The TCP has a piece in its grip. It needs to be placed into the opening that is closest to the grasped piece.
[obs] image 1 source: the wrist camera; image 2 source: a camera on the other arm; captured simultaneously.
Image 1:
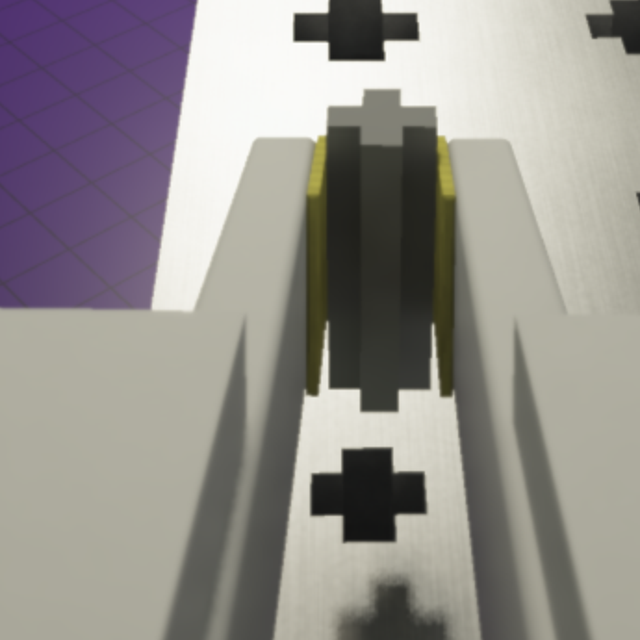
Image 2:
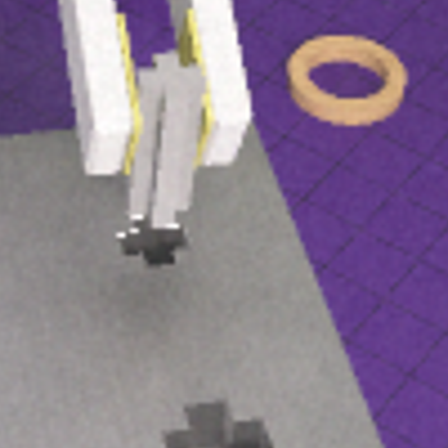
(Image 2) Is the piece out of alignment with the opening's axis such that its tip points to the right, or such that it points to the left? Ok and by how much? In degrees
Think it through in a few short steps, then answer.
Tip at (156, 204)
20 mm back along its center line: (166, 119)
If it were straight, that would be at (163, 110)
The difference has a component of 3.8 px to the right
At about 6.58 px/mm, that's 3.8 / 6.58 = 0.6 mm
Its upper end leans asin(0.6 / 20) = 2° that way, so its tip points to the left
=> Left, 2°

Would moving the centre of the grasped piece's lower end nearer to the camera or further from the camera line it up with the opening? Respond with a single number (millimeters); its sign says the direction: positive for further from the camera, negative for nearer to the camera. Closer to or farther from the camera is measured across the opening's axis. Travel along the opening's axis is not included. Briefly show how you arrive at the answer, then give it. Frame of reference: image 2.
Image 2: tip at (156, 204), opening at (154, 240)
Image 1: tip at (379, 377), opening at (368, 493)
Let g be the gap along the axis, d the offset away from image 2's camera, and s the offset to the right in image 2
s ≈ -0.1 mm
In image 2 it looks 5.9 mm out along the axis: 0.7 g + 0.72 d = 5.9
In image 1 it looks 10.5 mm out along the axis: 0.64 g - 0.74 d + 0.18 s = 10.5
Solving: g = 12.2 mm, d = -3.7 mm
=> 3.7

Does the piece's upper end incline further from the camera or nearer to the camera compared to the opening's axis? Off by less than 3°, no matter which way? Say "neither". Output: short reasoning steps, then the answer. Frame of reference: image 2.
If it were straight, the piece would be seen about 45° from end-on
It's seen about 40° from end-on
Its upper end leans 45 - 40 = 5° nearer to the camera, so its tip points further from the camera
=> Nearer

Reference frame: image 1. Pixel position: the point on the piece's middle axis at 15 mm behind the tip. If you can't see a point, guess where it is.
(380, 249)

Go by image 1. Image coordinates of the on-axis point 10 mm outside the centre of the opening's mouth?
(369, 421)

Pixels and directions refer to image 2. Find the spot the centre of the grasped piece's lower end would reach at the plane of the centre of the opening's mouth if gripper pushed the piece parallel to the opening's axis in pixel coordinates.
(152, 256)

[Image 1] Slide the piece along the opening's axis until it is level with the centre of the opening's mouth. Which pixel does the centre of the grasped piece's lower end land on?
(378, 464)

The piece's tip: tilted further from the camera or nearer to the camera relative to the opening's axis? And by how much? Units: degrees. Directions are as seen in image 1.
Nearer, 5°

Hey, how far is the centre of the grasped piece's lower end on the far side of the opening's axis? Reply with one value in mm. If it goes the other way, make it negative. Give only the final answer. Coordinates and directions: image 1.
3.5

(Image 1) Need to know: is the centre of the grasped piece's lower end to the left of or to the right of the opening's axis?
Right

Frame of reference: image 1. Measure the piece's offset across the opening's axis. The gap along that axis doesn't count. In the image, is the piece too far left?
No
